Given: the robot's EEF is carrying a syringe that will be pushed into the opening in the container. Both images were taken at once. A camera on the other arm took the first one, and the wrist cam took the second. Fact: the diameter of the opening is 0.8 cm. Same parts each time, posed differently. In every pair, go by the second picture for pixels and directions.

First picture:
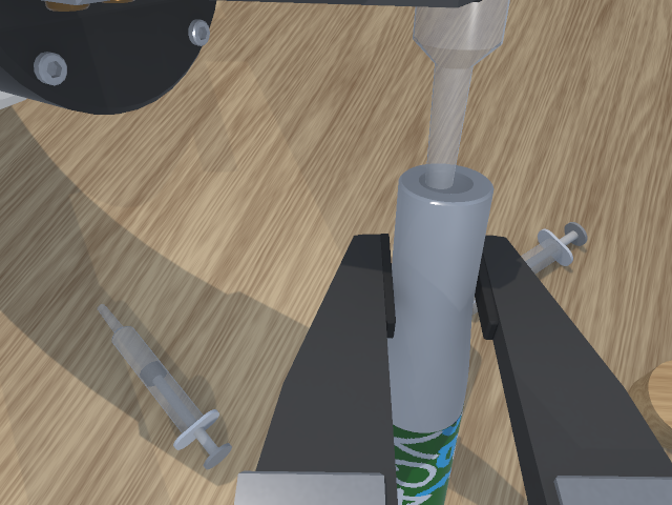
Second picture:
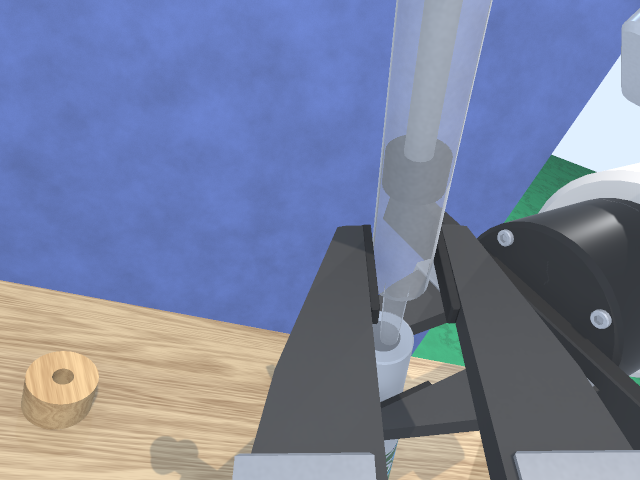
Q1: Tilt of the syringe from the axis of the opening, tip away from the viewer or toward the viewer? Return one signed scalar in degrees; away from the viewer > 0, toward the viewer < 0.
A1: 0.0
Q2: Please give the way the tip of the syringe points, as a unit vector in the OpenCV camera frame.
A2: [0.00, 0.70, 0.71]

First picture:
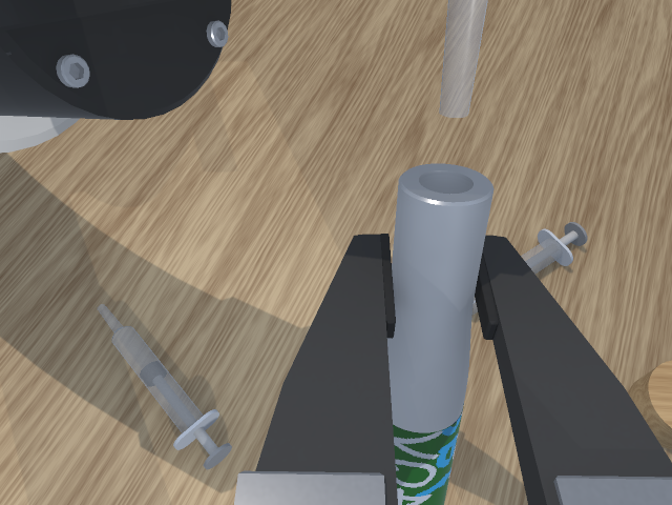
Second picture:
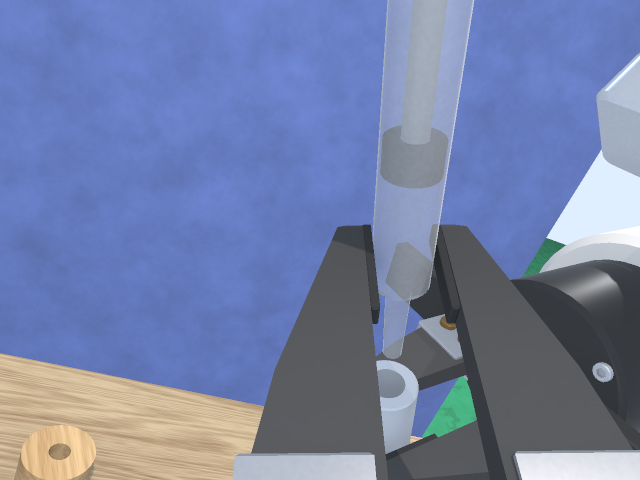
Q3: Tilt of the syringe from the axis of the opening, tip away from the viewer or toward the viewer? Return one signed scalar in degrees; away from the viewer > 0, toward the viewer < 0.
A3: 0.5
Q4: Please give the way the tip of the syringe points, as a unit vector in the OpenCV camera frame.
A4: [0.01, 0.80, 0.59]

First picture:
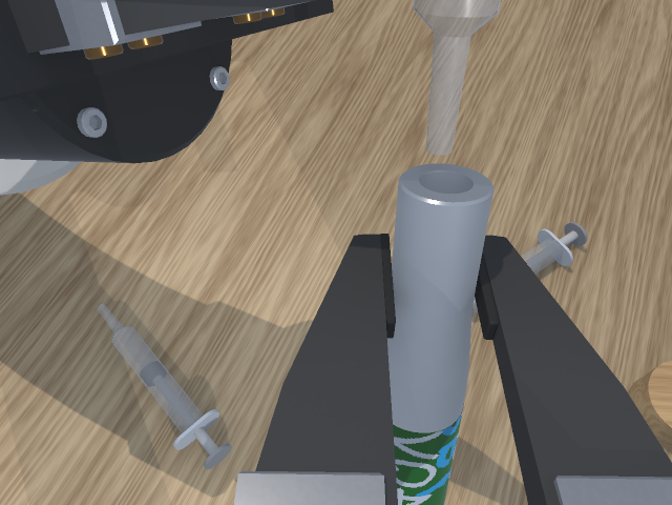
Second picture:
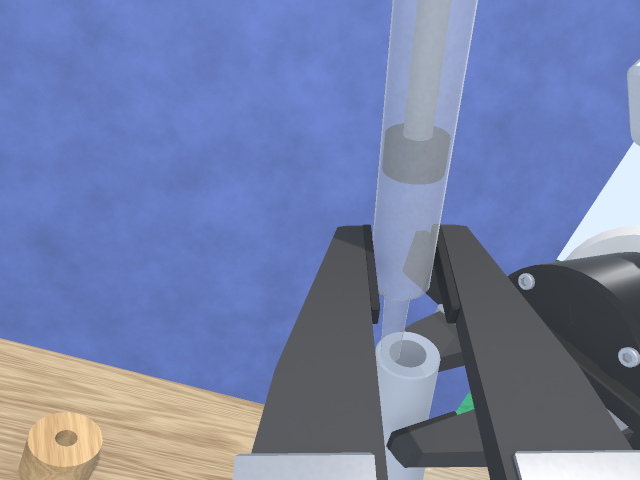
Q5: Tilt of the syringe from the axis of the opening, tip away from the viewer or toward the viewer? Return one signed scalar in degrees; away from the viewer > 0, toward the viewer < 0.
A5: 0.0
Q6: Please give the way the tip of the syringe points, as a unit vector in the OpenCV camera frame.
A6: [-0.01, 0.83, 0.56]

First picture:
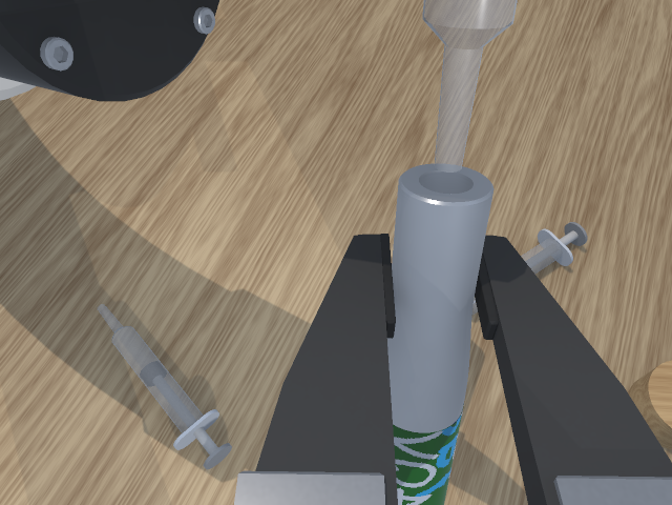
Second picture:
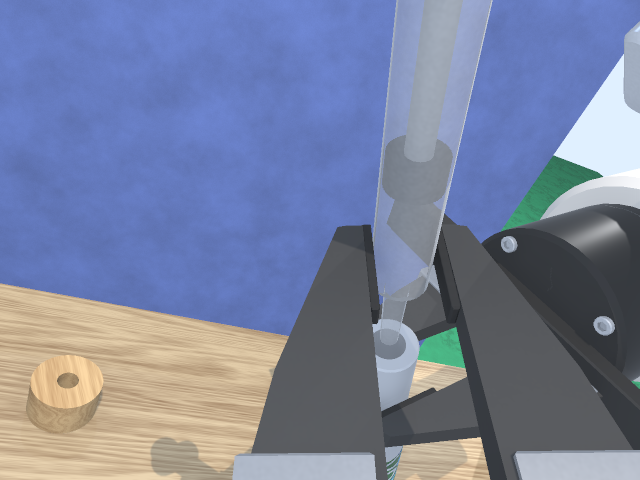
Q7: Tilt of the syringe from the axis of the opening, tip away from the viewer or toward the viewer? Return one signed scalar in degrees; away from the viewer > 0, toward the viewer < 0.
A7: 0.0
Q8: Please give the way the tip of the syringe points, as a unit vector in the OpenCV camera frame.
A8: [0.00, 0.70, 0.71]

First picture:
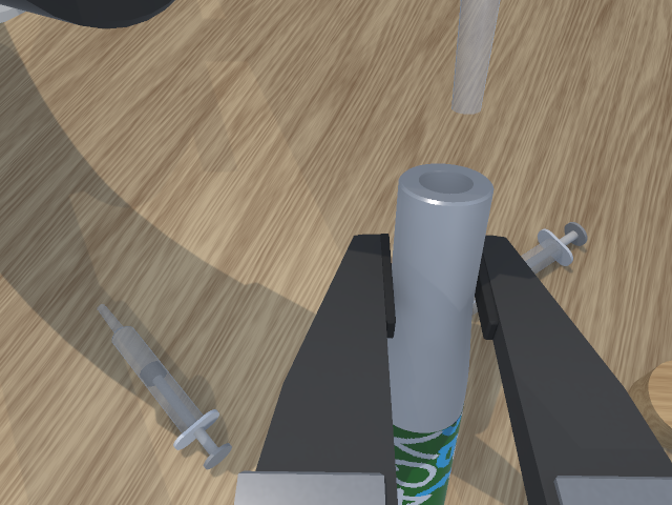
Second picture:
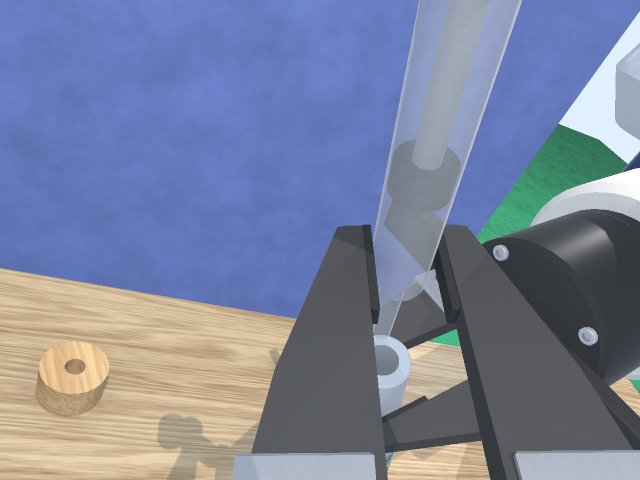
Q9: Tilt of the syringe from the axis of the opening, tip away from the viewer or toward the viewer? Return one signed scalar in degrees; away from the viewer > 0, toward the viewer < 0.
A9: -0.8
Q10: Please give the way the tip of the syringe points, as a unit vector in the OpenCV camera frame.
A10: [-0.05, 0.66, 0.75]

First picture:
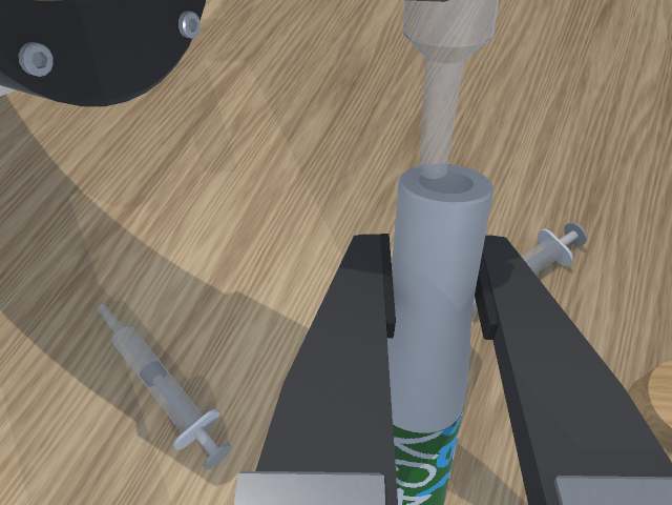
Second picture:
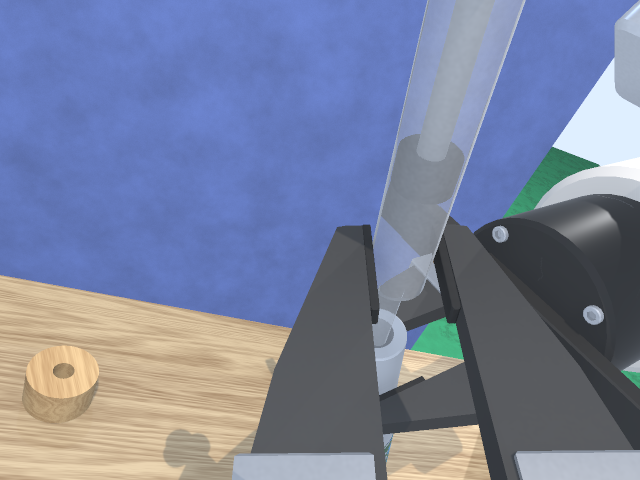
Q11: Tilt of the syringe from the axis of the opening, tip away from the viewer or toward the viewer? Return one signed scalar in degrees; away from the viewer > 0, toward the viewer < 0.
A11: -2.4
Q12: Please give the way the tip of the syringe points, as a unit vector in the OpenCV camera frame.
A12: [-0.09, 0.71, 0.70]
